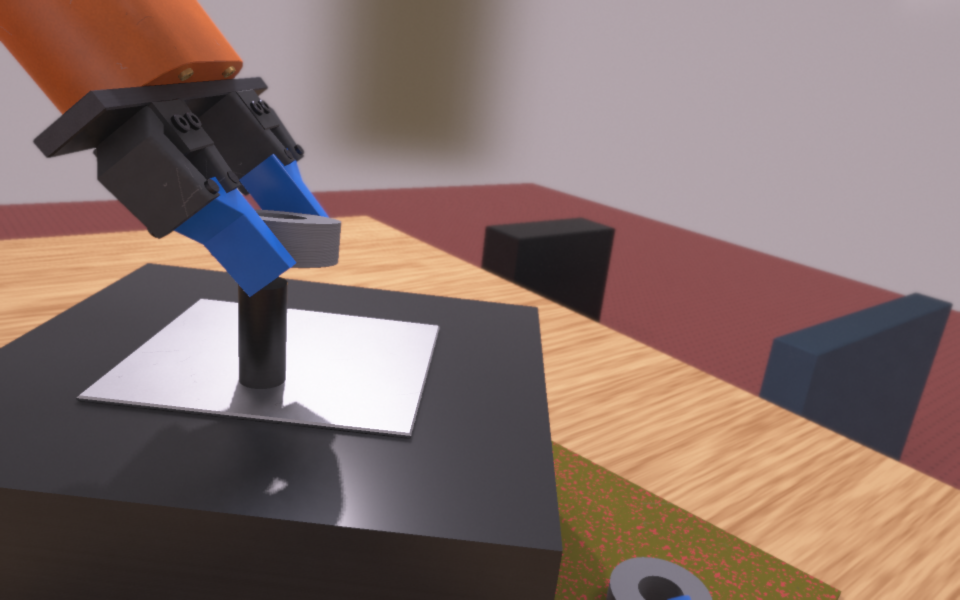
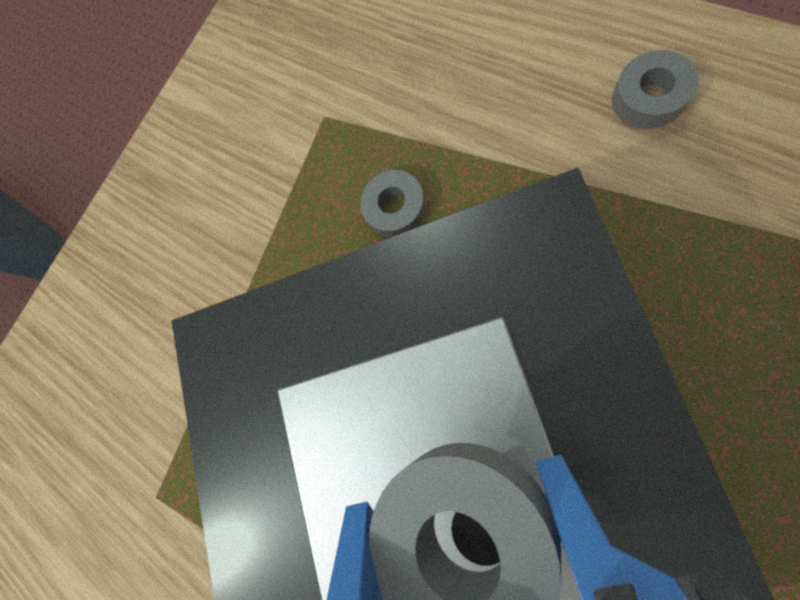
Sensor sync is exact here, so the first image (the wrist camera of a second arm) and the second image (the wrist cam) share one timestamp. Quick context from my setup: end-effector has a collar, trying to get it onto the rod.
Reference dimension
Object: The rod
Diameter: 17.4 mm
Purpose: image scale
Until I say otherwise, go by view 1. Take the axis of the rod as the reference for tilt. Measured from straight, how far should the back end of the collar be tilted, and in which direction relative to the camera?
9°, toward the camera
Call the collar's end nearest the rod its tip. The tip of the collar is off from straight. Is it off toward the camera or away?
toward
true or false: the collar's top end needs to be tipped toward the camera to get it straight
true
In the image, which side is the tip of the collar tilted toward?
Left
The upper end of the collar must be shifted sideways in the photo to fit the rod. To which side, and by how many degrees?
Left, 3°
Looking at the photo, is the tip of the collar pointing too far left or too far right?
It's pointing too far left.
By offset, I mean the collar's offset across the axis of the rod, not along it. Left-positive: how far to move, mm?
4.4 mm
